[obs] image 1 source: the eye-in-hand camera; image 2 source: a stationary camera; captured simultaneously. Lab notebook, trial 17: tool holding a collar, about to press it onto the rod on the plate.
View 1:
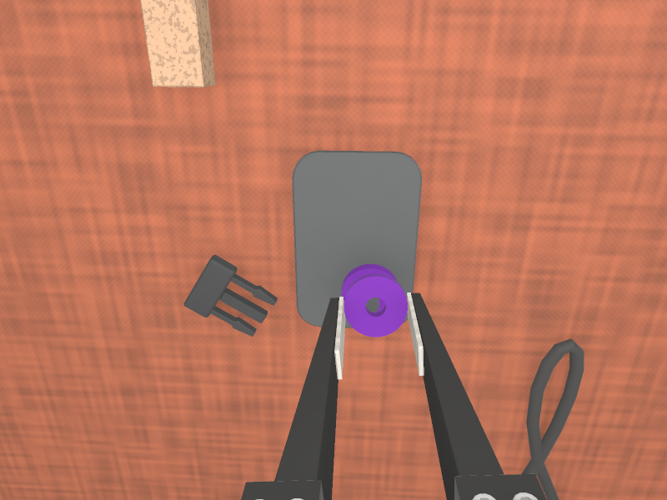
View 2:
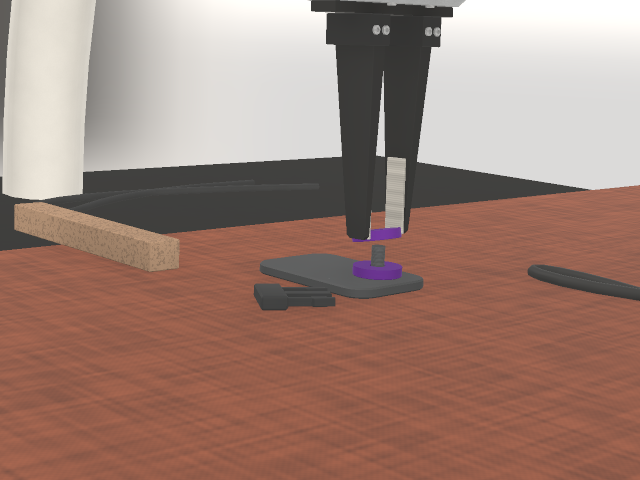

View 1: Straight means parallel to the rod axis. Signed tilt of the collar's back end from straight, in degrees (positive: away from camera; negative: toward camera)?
-12°
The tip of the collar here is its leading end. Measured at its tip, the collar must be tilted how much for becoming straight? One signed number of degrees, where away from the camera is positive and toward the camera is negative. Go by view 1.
-12°
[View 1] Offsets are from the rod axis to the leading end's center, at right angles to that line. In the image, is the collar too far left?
No
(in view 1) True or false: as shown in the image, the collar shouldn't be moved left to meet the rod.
False
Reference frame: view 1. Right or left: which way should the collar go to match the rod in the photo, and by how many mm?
Left, 2.1 mm
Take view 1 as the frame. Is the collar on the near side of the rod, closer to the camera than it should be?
Yes
